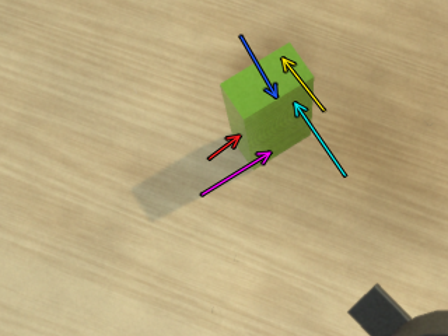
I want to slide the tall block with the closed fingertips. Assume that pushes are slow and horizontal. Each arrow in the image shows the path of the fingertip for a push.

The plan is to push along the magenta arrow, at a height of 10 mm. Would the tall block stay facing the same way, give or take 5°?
No.
